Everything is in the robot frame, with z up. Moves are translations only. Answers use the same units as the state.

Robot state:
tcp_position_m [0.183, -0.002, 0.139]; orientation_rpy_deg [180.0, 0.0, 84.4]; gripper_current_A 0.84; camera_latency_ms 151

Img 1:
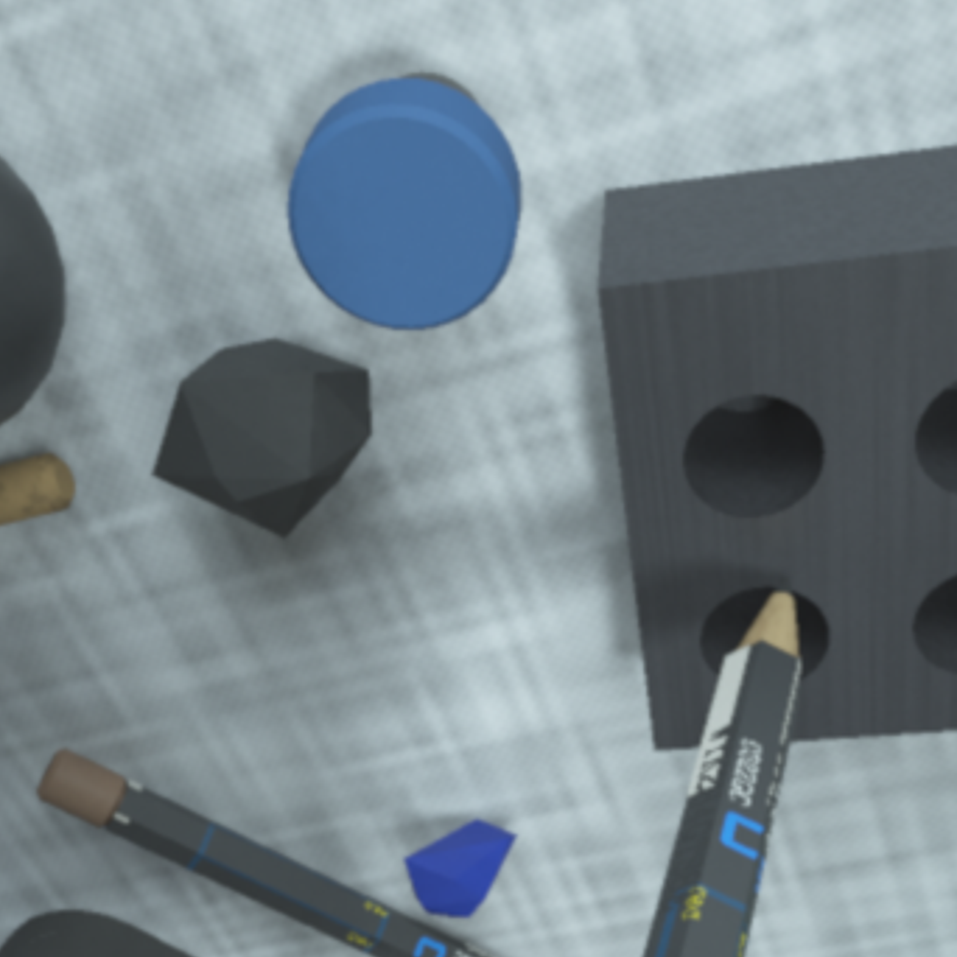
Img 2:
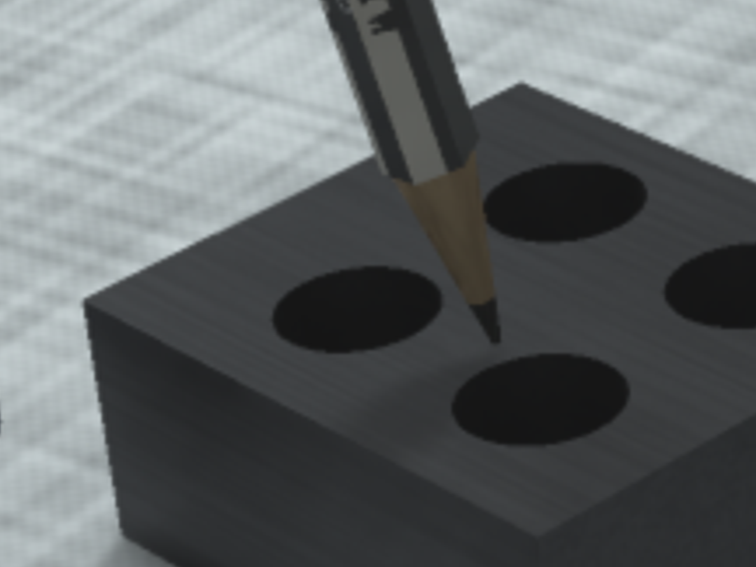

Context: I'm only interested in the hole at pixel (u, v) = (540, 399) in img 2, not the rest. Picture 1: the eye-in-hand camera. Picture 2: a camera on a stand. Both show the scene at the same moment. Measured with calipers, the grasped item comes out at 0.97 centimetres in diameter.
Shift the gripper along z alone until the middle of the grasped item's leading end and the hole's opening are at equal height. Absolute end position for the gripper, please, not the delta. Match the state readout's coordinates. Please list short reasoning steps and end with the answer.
Now at [0.183, -0.002, 0.139]
Move by [0.000, 0.000, -0.001]
x: 0.183 + 0.000 = 0.183
y: -0.002 + 0.000 = -0.002
z: 0.139 - 0.001 = 0.138
So: [0.183, -0.002, 0.138]
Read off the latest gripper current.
0.84 A
